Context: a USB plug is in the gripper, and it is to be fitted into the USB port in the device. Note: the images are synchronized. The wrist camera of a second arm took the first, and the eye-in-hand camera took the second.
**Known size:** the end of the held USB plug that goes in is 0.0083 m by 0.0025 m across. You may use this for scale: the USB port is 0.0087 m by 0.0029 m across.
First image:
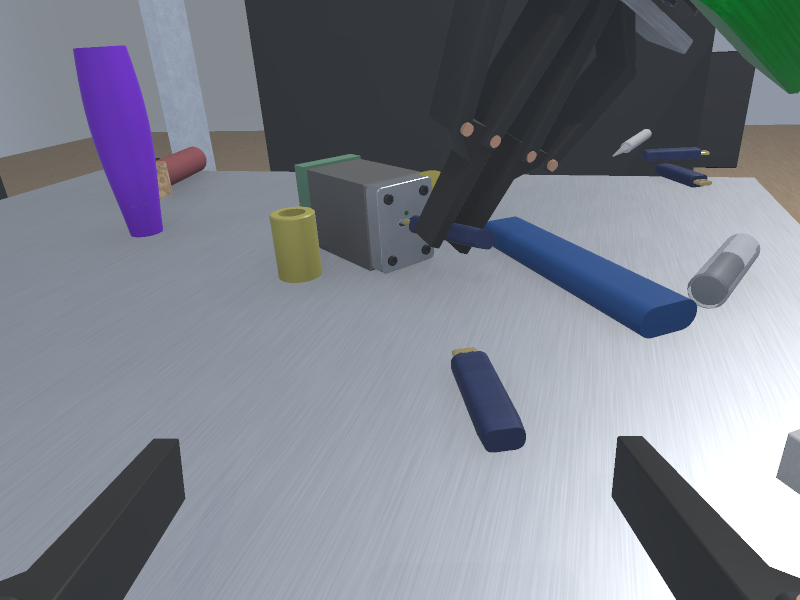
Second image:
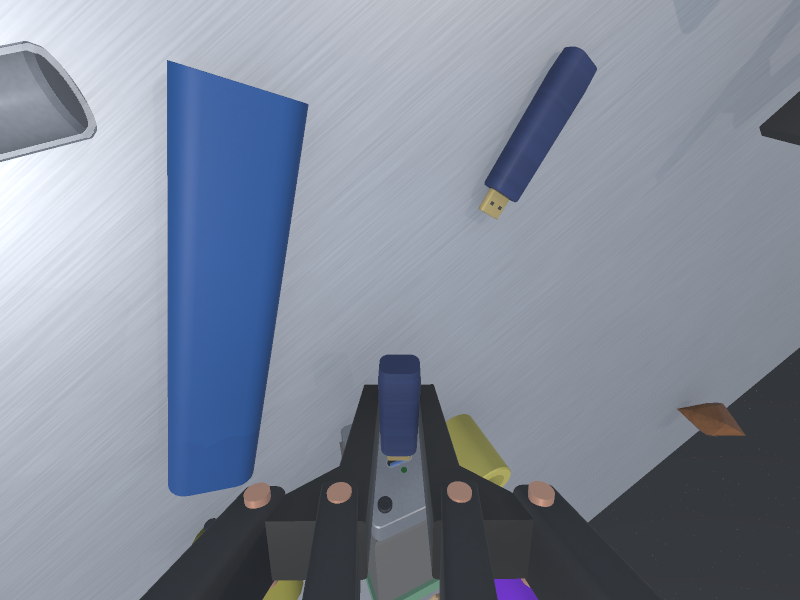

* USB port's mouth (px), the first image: (406, 222)
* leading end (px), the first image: (408, 222)
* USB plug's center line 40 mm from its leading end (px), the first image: (473, 237)
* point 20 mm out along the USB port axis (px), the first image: (436, 231)
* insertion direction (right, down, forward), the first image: [-0.61, -0.30, 0.73]
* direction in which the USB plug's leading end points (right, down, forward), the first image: [-0.62, -0.24, 0.74]
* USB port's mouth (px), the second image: (399, 459)
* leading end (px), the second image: (398, 457)
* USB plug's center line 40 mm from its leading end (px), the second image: (399, 379)
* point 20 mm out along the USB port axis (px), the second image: (399, 422)
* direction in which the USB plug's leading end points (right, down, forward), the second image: [-0.01, 0.81, 0.59]
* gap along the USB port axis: 1 mm
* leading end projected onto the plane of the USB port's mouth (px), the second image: (398, 459)
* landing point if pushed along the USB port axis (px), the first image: (406, 222)

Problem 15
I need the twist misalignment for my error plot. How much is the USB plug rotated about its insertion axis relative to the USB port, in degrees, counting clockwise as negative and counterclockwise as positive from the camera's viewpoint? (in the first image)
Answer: -23°

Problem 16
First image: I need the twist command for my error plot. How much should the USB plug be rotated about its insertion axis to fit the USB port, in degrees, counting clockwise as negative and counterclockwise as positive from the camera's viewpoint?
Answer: 23°

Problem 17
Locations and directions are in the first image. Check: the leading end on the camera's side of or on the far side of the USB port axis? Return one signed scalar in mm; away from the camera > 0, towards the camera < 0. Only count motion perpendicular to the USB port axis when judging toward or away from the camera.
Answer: 0

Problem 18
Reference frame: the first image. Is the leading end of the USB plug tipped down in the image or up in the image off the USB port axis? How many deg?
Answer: down, 3°

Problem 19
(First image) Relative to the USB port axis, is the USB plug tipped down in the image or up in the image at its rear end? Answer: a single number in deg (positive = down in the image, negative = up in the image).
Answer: -3
